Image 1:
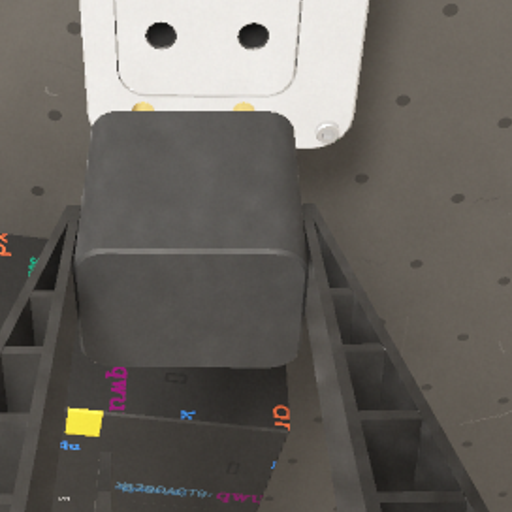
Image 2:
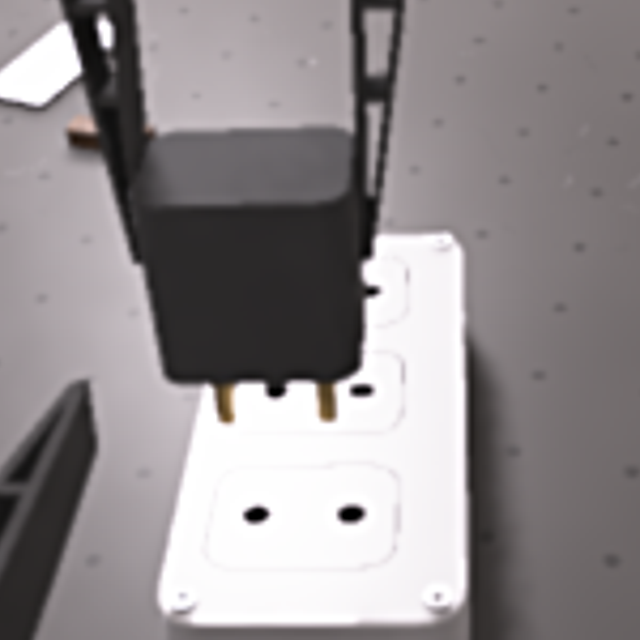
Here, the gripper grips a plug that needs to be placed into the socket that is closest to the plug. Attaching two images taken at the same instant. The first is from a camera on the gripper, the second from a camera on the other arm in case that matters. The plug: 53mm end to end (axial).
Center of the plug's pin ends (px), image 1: [193, 109]
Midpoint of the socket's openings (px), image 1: [207, 36]
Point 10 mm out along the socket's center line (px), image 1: [207, 63]
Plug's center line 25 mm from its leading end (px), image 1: [192, 194]
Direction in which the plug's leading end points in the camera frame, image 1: [0.02, -0.68, 0.73]
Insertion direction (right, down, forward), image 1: [0.02, -0.68, 0.73]
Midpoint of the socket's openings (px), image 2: [303, 514]
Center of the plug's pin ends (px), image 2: [277, 420]
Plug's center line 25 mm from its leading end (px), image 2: [263, 309]
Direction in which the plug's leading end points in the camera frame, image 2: [0.05, 0.77, 0.64]
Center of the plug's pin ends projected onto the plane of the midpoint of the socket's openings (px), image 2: [290, 517]
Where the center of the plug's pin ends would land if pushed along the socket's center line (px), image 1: [194, 39]
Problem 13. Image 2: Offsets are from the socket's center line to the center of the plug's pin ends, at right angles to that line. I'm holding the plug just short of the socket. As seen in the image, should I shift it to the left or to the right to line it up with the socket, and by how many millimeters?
To the right, 3 mm
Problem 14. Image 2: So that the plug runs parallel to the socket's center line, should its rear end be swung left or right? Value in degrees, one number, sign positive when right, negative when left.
0
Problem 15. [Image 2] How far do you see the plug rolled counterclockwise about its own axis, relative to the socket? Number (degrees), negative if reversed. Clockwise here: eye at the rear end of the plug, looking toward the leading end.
0
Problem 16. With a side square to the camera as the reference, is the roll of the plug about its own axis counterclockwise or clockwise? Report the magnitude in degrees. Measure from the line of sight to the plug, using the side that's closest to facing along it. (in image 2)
10° clockwise
